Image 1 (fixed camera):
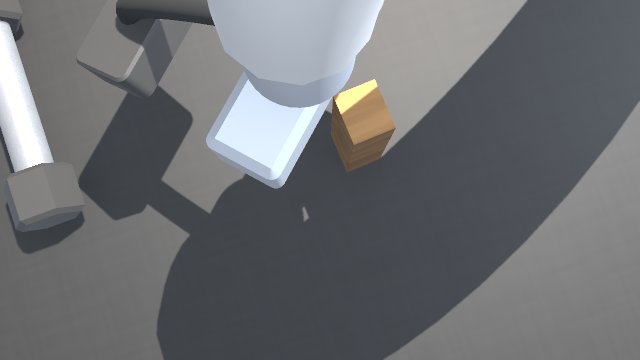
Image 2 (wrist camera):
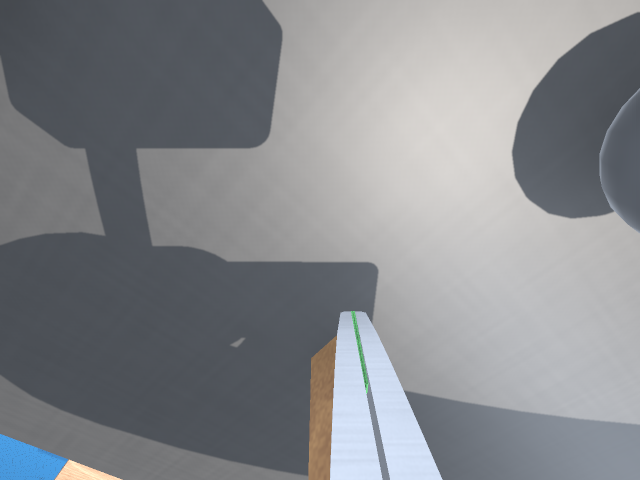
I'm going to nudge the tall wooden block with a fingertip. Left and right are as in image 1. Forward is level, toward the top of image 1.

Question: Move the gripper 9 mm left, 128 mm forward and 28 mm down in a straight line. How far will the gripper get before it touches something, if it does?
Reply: About 64 mm
